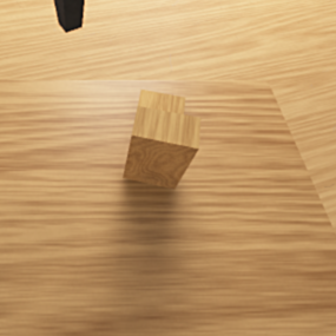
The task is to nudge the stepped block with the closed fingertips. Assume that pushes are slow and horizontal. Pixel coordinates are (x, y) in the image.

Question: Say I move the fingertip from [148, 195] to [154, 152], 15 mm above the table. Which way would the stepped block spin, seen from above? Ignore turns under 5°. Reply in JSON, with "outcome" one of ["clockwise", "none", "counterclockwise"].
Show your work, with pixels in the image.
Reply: In the image, it goes mostly up.
The center of mass is at [157, 142]. Projected to the push's height, it's at [155, 150].
The push's line passes through the center of mass.
Pushing up, through the center of mass, slides it with almost no turn.
Answer: {"outcome": "none"}
